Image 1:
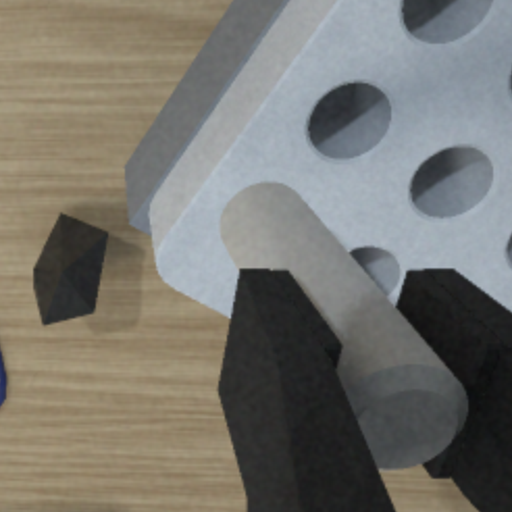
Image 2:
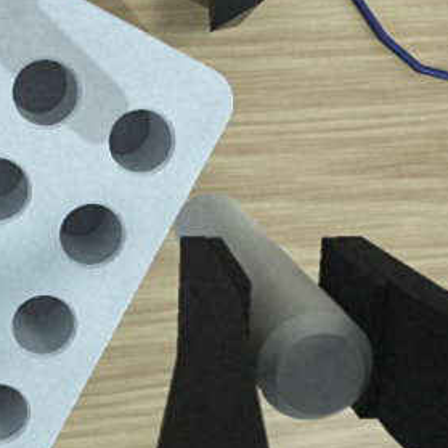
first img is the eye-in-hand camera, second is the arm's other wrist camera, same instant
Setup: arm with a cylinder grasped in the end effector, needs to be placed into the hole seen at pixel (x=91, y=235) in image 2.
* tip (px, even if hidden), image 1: (259, 217)
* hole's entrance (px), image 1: (350, 123)
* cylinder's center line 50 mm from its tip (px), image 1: (361, 368)
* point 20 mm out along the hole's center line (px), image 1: (381, 155)
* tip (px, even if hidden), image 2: (207, 224)
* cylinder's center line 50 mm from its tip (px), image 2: (286, 329)
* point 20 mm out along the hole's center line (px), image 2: (103, 261)
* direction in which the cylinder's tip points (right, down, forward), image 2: [-0.04, -0.20, 0.98]
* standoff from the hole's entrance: 0.0278 m
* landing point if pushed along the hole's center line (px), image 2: (174, 194)
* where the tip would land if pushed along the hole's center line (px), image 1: (236, 165)

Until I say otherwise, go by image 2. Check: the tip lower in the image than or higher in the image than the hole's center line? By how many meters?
higher, 0.0101 m

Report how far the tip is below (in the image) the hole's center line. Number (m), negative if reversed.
-0.0101

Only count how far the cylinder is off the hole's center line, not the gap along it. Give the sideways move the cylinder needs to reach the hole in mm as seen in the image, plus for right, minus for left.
-21.5 mm

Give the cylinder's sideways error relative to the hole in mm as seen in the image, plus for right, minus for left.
+21.5 mm

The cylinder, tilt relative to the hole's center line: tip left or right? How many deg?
right, 4.3°

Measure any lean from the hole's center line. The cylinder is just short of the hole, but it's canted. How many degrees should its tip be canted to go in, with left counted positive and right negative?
+4.3°

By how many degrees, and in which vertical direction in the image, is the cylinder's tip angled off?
1.6° up

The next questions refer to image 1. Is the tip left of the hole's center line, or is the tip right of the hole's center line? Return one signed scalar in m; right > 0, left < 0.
-0.0215

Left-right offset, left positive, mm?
21.5 mm
